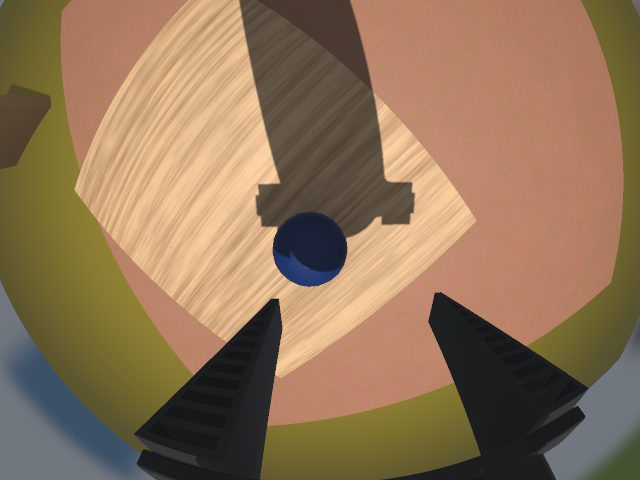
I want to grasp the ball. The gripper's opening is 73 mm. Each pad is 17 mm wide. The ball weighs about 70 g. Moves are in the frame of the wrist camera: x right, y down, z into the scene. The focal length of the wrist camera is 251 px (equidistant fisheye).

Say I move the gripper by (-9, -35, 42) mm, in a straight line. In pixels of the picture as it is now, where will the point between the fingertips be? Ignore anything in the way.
(335, 238)

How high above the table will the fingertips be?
74 mm

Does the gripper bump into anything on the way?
No

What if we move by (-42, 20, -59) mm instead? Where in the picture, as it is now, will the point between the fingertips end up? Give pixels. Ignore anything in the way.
(234, 430)

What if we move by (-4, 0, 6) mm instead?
(349, 309)

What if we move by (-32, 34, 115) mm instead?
(305, 312)

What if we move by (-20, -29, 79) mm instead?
(317, 246)

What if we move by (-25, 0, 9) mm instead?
(305, 308)

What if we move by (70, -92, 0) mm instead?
(477, 136)

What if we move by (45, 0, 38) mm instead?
(418, 292)
